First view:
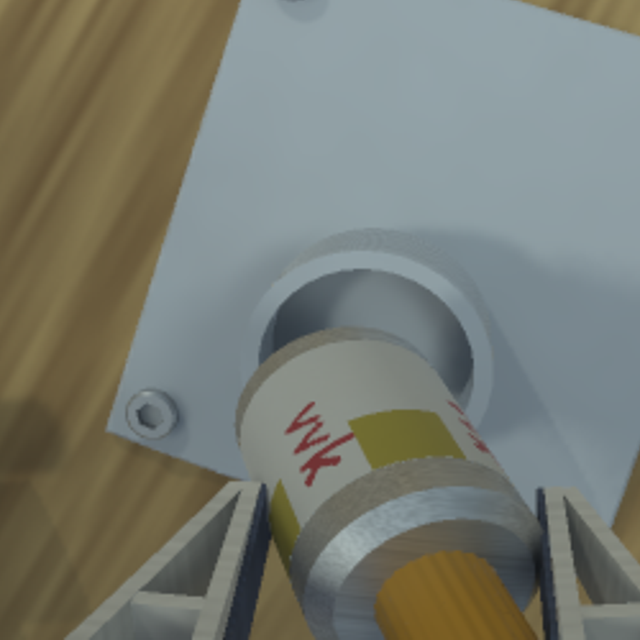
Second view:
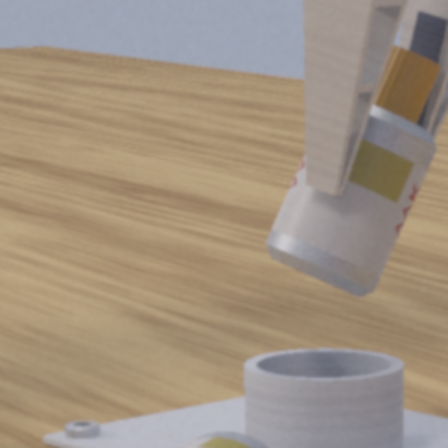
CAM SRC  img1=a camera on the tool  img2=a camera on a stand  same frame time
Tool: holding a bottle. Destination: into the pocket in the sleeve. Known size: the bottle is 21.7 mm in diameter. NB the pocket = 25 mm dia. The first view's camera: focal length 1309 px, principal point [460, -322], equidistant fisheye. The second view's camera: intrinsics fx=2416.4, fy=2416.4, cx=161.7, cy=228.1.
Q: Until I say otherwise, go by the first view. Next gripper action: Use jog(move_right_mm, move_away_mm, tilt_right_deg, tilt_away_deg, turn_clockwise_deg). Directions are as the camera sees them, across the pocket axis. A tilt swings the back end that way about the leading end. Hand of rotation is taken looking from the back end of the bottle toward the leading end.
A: jog(2.0, 0.0, -25, -10, 0)
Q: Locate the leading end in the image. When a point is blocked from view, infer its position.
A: [334, 404]
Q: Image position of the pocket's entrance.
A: [365, 370]
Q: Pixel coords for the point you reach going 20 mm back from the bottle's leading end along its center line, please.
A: [391, 515]
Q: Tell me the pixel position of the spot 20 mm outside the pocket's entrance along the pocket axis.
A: [349, 421]
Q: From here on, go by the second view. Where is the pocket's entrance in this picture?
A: [324, 364]
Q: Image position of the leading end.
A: [315, 277]
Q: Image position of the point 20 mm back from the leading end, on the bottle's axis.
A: [359, 178]
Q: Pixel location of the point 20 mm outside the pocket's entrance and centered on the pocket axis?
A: [323, 257]
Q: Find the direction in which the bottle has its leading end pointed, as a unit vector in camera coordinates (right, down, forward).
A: [-0.41, 0.91, -0.01]
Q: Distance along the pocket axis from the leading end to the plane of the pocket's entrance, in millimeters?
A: 16.4 mm
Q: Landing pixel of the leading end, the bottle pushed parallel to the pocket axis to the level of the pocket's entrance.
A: [315, 365]
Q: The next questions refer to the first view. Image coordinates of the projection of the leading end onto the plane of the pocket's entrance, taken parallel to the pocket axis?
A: [349, 365]
